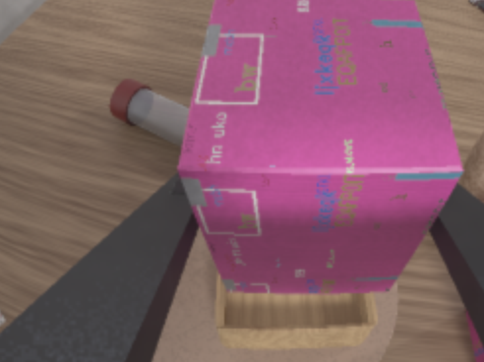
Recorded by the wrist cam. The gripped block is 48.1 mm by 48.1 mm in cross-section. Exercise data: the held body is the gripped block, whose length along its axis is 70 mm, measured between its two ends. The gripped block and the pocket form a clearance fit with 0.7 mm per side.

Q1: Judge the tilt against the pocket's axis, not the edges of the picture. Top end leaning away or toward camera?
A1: toward
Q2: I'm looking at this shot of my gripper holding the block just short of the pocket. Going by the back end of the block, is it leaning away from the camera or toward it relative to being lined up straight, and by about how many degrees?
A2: Toward the camera, 7°
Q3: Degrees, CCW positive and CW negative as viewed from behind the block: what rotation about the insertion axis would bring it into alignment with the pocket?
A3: 3°
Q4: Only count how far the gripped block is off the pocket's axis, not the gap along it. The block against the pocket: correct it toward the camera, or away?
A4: toward the camera
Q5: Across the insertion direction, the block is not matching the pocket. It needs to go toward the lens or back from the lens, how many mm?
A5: Toward the lens, 1.5 mm.
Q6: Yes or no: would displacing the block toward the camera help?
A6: Yes
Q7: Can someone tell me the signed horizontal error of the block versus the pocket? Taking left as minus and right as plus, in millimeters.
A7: +2.1 mm
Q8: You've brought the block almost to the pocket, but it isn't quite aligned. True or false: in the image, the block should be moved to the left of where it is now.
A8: True
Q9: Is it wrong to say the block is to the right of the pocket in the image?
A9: No
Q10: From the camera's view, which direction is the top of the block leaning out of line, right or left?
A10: Left
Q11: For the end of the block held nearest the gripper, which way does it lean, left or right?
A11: left
